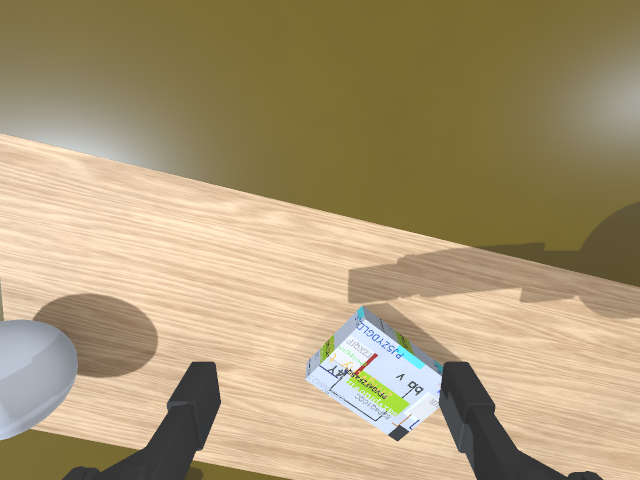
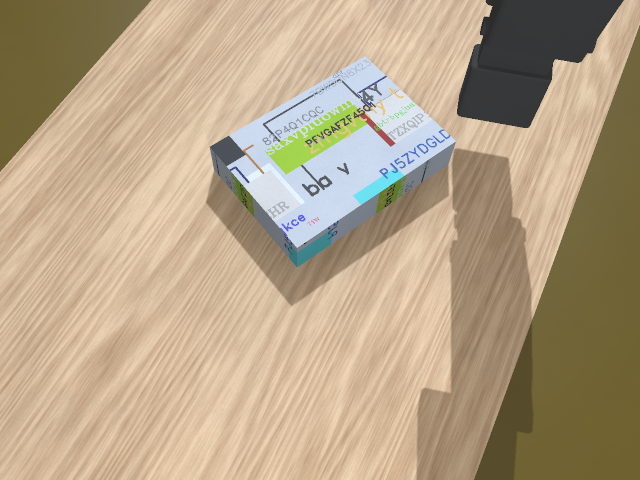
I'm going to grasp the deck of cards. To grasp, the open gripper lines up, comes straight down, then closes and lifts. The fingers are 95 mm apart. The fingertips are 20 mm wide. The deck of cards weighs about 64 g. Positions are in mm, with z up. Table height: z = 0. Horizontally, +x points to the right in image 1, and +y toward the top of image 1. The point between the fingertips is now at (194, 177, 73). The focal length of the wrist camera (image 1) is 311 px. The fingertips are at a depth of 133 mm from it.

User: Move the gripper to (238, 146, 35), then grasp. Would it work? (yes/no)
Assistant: no

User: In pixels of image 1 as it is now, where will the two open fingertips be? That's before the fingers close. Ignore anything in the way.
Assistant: (321, 378) and (488, 379)
